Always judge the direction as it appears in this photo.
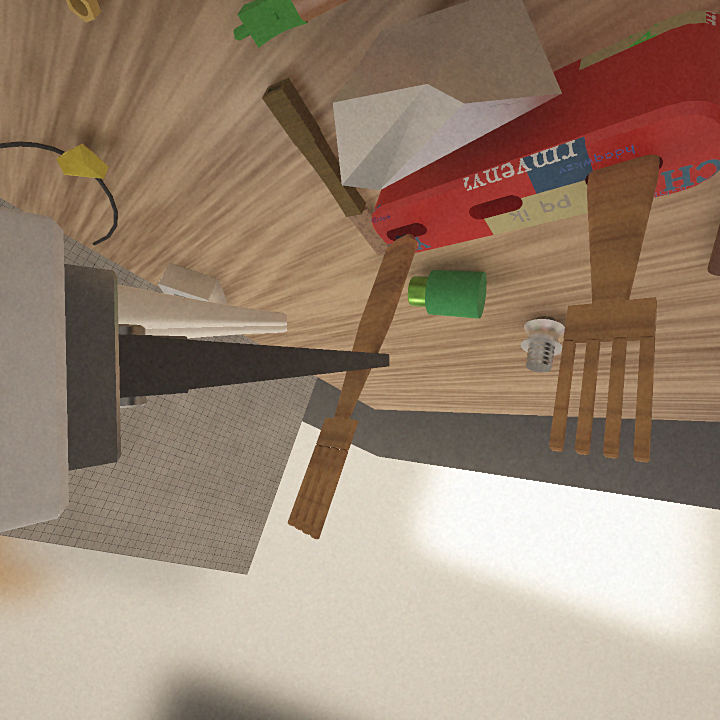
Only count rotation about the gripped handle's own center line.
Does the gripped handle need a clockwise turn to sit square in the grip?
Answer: yes

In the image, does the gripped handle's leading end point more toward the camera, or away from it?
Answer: away

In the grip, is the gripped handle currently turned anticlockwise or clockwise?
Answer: anticlockwise
